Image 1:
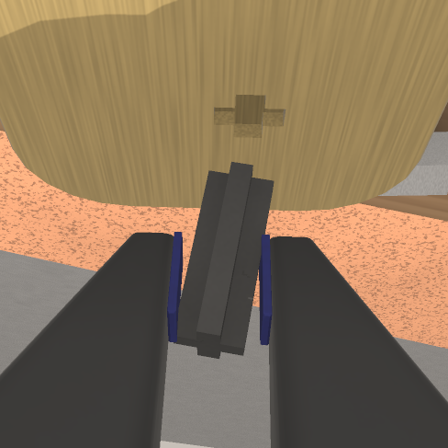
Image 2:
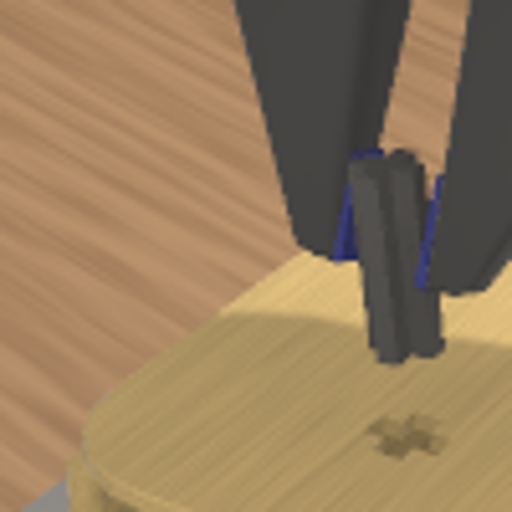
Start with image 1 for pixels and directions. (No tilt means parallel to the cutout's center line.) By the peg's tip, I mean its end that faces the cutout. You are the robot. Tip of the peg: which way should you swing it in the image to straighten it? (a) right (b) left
b
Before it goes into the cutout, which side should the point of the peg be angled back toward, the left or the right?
It should be angled back toward the left.
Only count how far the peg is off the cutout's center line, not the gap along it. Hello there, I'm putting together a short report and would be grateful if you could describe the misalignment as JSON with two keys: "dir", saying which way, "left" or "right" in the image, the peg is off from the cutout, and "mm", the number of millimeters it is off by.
{"dir": "left", "mm": 1}
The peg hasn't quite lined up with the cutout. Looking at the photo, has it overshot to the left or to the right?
It has overshot to the left.
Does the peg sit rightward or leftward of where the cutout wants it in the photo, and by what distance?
Leftward, 1 mm
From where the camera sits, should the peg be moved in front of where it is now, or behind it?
behind
